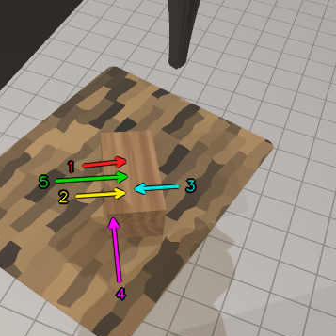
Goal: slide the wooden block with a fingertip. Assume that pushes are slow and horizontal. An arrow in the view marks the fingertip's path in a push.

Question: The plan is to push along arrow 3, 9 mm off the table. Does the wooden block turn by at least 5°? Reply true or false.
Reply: false
